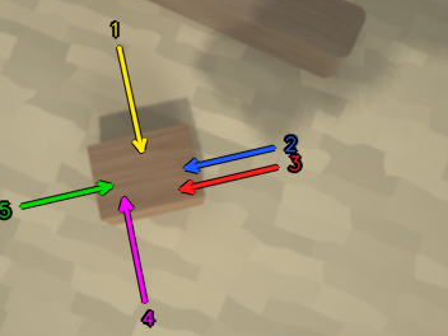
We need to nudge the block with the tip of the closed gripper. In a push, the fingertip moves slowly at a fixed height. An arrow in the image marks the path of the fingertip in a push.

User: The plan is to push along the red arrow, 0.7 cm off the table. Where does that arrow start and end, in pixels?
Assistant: From [276, 167] to [181, 189]

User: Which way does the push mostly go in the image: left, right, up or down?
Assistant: left

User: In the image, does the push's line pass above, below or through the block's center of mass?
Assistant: Below it

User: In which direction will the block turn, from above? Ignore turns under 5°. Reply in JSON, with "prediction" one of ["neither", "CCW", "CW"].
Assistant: {"prediction": "CW"}
